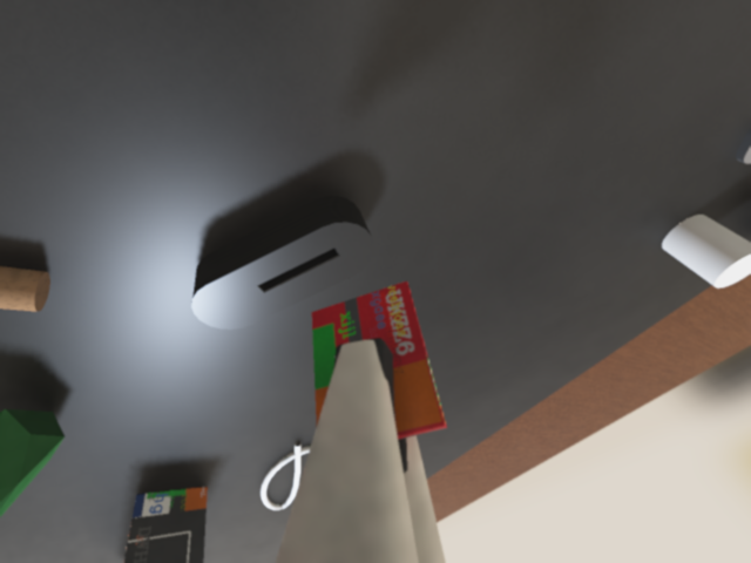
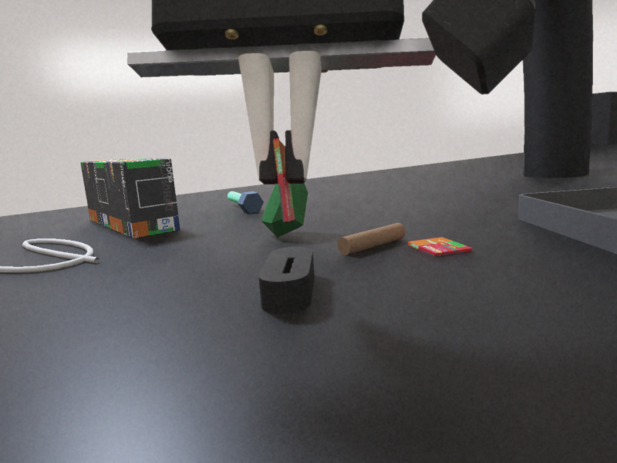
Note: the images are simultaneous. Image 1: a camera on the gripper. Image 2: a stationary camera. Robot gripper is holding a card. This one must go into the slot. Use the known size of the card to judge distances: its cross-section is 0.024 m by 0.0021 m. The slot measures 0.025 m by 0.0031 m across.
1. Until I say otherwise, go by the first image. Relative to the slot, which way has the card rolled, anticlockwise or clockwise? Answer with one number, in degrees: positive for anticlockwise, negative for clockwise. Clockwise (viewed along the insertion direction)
0
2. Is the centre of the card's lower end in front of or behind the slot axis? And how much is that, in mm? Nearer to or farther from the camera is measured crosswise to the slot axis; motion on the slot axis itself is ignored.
in front, 7.4 mm
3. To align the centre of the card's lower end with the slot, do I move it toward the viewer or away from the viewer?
away
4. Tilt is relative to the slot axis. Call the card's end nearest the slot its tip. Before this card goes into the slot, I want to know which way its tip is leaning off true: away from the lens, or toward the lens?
Toward the lens
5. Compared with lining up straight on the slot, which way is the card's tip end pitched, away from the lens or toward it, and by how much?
Toward the lens, 6°
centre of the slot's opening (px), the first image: [298, 270]
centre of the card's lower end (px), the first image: [359, 298]
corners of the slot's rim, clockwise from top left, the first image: [258, 285], [334, 248], [339, 255], [264, 292]
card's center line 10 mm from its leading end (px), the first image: [364, 335]
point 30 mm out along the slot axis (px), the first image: [314, 355]
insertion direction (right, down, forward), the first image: [-0.25, -0.68, 0.69]
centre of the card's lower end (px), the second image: [289, 221]
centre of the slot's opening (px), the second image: [288, 264]
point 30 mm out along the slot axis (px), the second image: [283, 199]
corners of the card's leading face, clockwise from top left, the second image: [283, 222], [290, 220], [294, 220], [288, 221]
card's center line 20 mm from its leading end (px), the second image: [283, 172]
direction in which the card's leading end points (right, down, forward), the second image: [0.12, 0.99, 0.04]
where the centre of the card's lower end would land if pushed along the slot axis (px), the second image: [293, 274]
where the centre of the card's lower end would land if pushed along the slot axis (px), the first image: [339, 240]
